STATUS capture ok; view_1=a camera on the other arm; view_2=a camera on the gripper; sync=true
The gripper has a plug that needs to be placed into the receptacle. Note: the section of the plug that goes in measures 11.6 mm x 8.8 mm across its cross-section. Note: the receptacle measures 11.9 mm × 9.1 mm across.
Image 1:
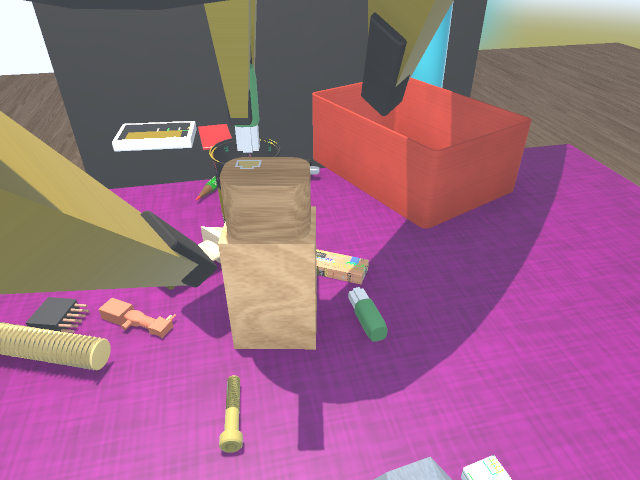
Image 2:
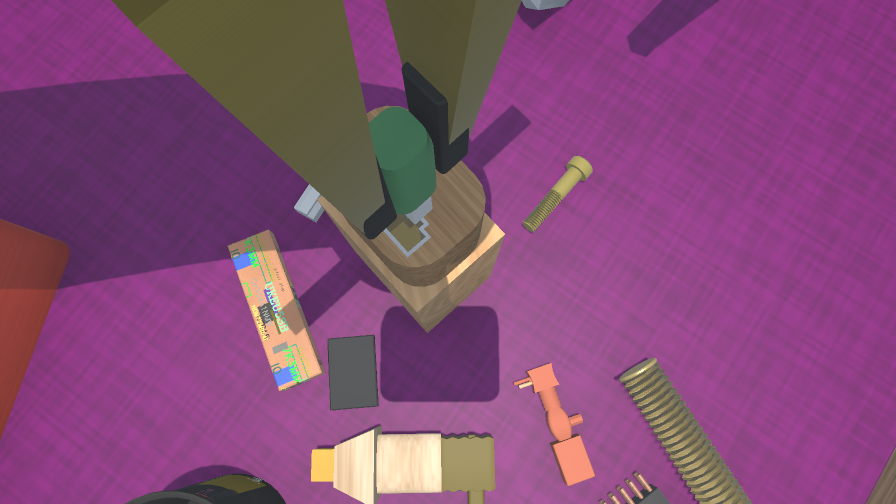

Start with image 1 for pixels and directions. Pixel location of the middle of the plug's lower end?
(248, 148)
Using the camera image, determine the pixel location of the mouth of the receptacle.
(248, 163)
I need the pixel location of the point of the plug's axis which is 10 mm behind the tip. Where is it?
(247, 131)
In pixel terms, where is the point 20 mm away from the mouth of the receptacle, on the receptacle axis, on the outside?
(245, 130)
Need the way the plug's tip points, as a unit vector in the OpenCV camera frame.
[-0.01, 0.83, 0.56]
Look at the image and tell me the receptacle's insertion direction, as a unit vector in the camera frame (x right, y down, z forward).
[-0.01, 0.82, 0.57]
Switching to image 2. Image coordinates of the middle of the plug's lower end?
(409, 202)
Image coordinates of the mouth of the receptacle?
(403, 229)
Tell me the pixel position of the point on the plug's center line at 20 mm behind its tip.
(403, 178)
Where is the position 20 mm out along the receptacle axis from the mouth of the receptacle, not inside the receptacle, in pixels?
(397, 210)
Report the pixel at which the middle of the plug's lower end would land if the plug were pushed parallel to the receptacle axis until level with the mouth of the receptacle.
(412, 213)
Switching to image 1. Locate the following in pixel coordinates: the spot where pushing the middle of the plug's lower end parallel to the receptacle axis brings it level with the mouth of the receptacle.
(250, 167)
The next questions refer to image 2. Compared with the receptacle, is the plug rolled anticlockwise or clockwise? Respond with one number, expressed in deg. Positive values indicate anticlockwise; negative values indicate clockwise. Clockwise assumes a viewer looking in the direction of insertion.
2
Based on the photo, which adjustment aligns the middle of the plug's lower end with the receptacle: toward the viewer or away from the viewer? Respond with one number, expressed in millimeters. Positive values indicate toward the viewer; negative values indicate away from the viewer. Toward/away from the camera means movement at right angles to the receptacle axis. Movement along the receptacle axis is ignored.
4.0
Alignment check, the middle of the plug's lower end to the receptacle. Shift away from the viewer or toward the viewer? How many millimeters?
4.0 mm toward
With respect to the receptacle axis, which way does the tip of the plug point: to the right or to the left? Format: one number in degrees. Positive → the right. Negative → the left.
0
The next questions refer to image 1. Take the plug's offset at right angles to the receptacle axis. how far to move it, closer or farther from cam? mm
farther, 5.4 mm
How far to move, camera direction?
5.4 mm away from the camera.
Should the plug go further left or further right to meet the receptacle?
left
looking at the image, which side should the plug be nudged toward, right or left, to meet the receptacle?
left
